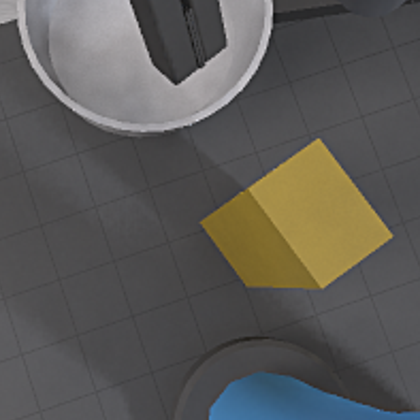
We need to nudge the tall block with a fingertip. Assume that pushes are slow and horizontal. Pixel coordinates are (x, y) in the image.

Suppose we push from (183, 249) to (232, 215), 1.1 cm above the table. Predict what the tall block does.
It slides, and turns clockwise by about 50° (seen from above).
